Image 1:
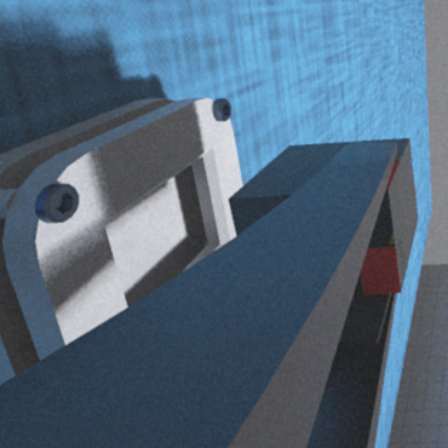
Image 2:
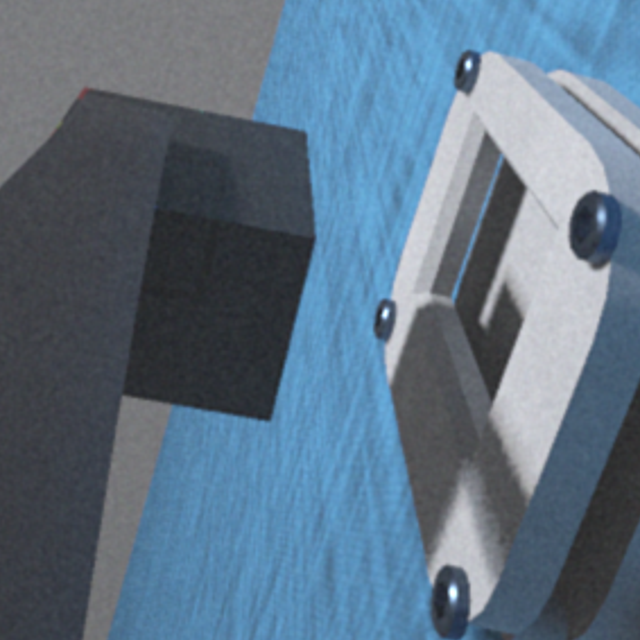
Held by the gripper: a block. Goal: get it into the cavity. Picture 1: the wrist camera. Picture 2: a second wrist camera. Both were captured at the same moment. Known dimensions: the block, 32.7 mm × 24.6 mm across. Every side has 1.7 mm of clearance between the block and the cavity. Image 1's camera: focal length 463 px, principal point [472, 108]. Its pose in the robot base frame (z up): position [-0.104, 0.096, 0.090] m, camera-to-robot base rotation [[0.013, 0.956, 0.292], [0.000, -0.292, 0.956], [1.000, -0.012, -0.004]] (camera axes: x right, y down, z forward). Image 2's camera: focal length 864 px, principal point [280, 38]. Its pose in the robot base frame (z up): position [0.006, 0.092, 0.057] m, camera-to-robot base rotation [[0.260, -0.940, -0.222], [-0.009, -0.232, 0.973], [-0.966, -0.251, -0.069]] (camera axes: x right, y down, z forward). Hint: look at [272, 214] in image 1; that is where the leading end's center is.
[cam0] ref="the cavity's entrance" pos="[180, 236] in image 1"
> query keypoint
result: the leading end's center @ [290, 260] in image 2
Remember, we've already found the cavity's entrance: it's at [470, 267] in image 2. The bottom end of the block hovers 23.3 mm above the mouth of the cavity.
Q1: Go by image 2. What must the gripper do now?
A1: Tilt the block's back end 3° toward the top of the picture, pivoting on its leading end. Move the block 4.7 mm toward the top of the picture and 2.9 mm toward the viewer. Then push it straight in.
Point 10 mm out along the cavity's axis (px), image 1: [220, 235]
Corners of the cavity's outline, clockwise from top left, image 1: [113, 225], [210, 156], [227, 244], [144, 337]
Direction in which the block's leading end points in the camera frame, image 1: [-1.00, 0.06, 0.02]
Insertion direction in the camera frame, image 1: [-1.00, 0.01, 0.00]
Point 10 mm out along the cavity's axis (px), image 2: [398, 250]
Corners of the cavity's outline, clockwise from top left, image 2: [472, 126], [547, 235], [468, 449], [417, 289]
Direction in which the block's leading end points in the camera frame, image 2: [0.98, 0.20, 0.06]
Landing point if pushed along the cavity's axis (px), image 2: [457, 301]
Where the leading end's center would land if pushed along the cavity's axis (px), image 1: [177, 215]
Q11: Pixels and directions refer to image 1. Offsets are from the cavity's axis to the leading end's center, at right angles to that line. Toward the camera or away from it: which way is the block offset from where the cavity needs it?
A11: Toward
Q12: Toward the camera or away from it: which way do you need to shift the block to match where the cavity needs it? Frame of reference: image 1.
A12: Away
